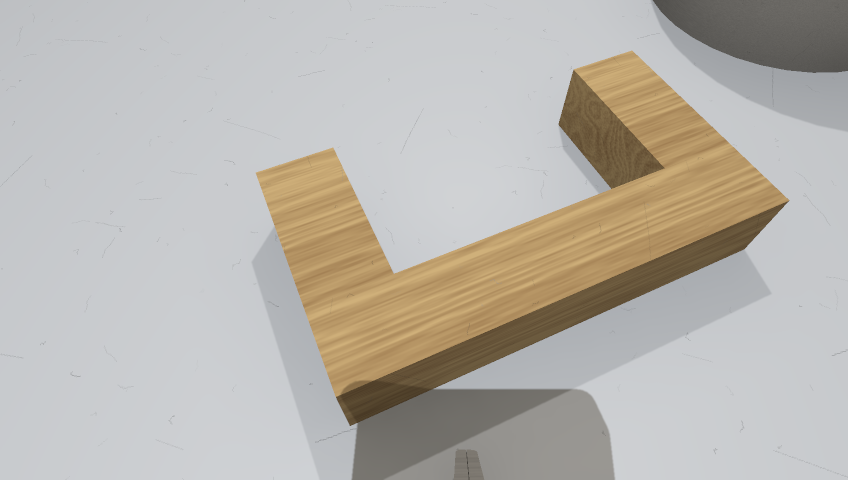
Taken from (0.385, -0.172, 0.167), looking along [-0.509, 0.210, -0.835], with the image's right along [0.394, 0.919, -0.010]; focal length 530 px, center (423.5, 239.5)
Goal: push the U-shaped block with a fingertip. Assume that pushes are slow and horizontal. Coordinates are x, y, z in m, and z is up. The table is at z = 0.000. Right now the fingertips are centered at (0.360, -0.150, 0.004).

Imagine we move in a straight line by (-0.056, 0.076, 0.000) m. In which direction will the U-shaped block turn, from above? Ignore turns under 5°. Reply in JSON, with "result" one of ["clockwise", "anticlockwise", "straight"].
{"result": "anticlockwise"}

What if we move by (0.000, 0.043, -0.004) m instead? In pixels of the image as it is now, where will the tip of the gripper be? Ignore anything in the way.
(588, 403)
